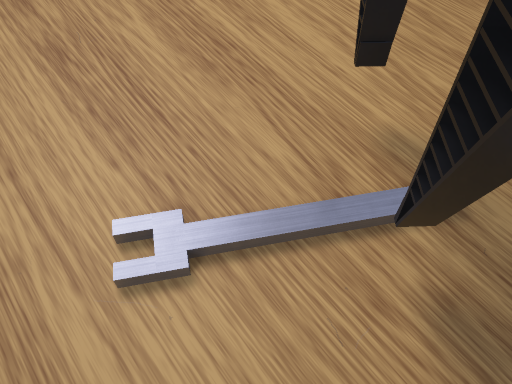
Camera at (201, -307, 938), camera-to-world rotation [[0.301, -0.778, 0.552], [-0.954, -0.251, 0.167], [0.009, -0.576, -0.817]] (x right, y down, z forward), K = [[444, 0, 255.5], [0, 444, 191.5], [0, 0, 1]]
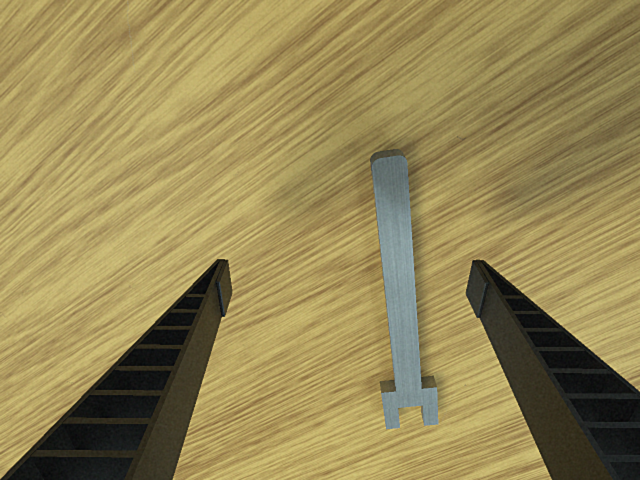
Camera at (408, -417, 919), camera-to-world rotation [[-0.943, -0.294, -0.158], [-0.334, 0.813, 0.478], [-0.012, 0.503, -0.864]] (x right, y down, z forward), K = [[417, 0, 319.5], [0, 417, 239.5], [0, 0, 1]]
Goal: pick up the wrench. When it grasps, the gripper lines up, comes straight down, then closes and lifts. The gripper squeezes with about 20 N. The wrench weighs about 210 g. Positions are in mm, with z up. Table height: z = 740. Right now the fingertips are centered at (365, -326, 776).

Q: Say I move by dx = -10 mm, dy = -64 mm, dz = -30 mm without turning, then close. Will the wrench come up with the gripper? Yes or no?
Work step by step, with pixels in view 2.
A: Open fingertips: (305, 120) and (547, 120)
Their height above the table: 6 mm
Way in: clear.
Between the pads: nothing. They close 5 mm to the side of it.
Answer: No

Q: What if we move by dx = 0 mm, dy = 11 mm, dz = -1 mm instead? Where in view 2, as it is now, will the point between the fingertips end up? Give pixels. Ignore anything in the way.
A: (339, 295)

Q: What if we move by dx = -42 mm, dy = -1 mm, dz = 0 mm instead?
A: (440, 301)
